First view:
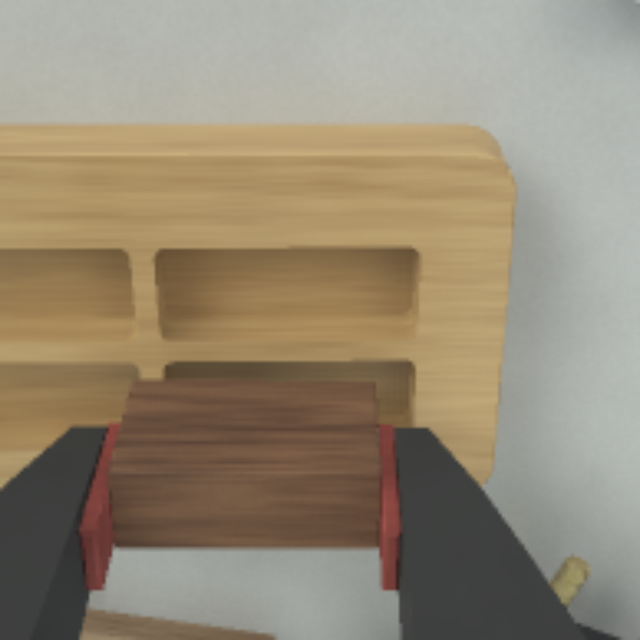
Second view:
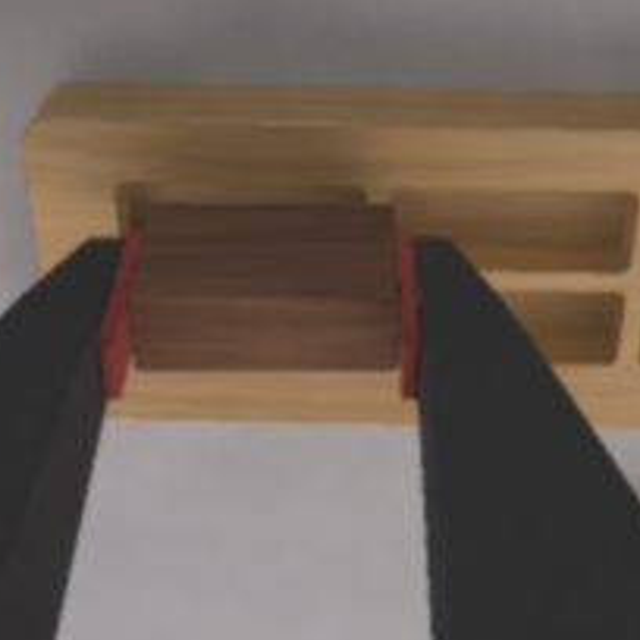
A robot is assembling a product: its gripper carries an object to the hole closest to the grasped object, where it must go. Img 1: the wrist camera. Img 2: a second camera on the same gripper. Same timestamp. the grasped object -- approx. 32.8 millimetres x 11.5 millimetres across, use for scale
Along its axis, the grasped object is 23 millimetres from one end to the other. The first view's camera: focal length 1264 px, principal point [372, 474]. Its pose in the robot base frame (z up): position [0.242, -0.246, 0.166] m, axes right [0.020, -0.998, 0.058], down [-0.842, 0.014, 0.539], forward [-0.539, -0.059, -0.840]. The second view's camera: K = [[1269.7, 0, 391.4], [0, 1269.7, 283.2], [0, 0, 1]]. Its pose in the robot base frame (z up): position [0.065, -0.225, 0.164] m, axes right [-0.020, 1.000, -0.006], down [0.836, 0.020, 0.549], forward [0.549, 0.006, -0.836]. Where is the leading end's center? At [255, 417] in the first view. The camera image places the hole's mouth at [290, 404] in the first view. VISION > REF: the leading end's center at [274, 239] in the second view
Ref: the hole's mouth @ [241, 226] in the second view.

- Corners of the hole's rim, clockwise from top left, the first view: [161, 362], [416, 360], [412, 443], [168, 447]
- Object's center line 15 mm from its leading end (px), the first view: [249, 477]
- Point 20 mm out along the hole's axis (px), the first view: [291, 482]
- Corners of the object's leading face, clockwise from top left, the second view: [150, 202], [394, 203], [393, 275], [157, 274]
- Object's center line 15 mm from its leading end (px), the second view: [268, 300]
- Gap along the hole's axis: 3.4 mm
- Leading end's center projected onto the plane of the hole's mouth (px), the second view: [276, 226]
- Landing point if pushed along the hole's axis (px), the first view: [255, 404]
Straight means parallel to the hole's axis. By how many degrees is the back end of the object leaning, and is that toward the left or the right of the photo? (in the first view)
2°, toward the left.
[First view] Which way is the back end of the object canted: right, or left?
It's canted left.
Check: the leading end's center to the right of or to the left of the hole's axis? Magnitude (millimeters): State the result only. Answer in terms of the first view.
Left, 4.8 mm
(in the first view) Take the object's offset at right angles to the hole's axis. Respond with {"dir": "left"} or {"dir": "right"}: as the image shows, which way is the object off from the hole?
{"dir": "left"}
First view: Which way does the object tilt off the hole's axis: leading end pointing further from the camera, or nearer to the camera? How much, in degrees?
0°
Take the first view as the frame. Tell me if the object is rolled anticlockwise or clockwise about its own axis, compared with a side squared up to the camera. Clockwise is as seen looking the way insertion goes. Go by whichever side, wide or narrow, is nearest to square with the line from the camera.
Anticlockwise
